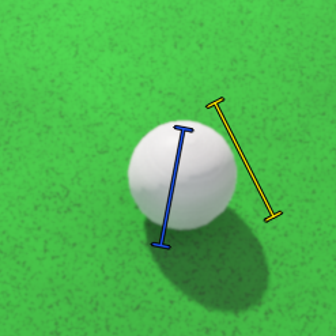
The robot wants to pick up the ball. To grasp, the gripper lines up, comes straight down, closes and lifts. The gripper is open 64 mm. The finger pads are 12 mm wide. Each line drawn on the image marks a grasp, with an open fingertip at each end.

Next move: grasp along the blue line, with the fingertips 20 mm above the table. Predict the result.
It's held firmly, and lifts cleanly.
